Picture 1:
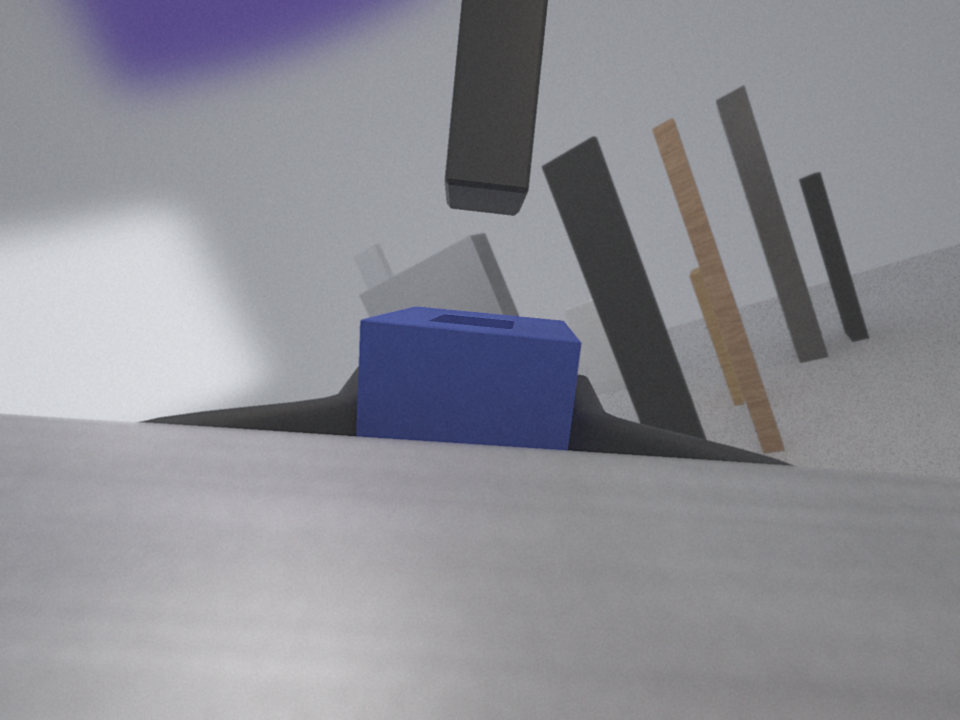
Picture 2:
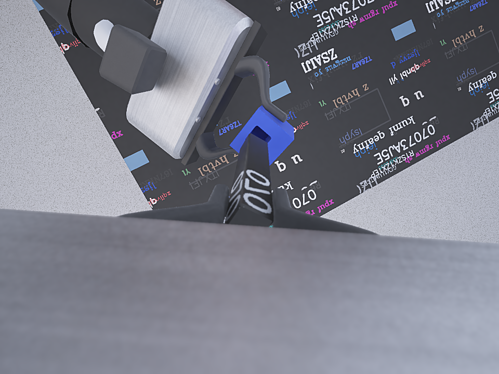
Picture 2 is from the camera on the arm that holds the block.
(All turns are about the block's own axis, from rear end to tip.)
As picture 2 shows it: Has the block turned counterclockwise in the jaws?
no
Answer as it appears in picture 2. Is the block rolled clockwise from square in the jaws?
yes
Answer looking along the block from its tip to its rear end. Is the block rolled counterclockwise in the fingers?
yes
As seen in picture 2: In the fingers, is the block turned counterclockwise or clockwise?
clockwise
